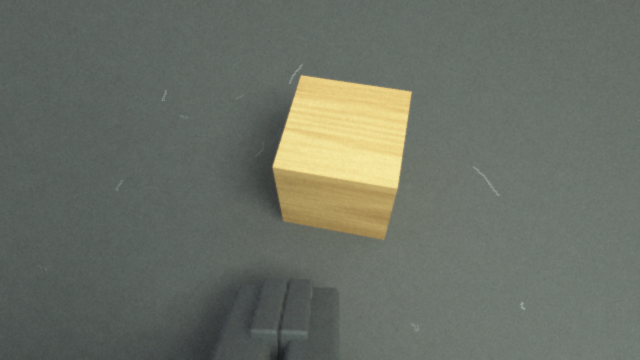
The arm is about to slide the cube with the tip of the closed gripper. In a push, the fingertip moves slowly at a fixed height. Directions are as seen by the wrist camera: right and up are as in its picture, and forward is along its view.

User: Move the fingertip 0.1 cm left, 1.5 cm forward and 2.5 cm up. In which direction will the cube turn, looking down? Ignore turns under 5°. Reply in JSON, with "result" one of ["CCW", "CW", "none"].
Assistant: {"result": "CW"}

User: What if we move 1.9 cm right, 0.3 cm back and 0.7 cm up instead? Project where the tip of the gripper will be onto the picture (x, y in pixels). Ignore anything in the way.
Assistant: (373, 276)
